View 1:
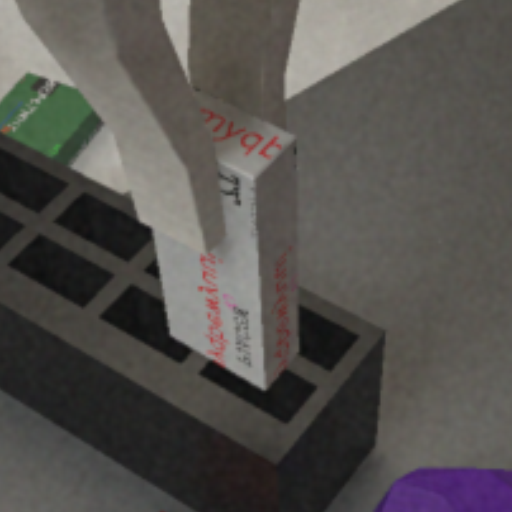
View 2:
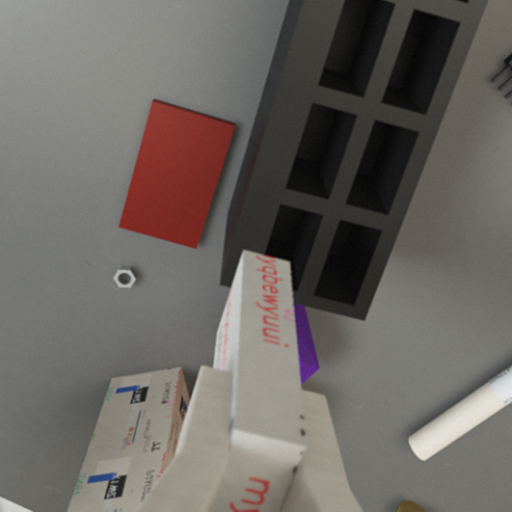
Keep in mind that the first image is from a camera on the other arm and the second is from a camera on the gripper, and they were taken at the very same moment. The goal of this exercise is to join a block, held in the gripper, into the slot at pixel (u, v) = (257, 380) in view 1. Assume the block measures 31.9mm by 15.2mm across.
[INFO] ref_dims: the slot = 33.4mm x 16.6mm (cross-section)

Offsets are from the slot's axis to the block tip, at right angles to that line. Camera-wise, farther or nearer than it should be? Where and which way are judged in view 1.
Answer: Nearer

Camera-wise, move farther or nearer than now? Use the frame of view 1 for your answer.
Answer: Farther

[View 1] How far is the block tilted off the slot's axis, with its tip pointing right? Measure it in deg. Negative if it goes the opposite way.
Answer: -1

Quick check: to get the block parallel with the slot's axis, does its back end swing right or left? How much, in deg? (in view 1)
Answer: Left, 1°
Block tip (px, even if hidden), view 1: (234, 344)
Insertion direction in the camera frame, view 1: [0.05, 0.52, 0.85]
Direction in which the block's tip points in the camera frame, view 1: [0.04, 0.51, 0.86]
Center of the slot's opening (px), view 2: (289, 248)
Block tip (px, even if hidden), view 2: (252, 297)
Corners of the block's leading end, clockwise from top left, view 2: (244, 250), (287, 262), (260, 341), (219, 331)
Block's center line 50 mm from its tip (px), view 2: (250, 407)
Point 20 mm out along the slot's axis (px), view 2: (291, 275)
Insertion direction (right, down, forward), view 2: [0.01, -0.31, 0.95]
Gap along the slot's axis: 34 mm
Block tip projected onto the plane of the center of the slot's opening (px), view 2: (253, 248)
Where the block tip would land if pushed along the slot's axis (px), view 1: (241, 415)

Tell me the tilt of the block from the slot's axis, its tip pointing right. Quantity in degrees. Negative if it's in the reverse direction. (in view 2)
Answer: 0

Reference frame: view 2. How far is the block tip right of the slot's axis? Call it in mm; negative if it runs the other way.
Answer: -13

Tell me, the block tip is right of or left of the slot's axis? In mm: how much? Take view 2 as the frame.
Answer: Left, 13 mm
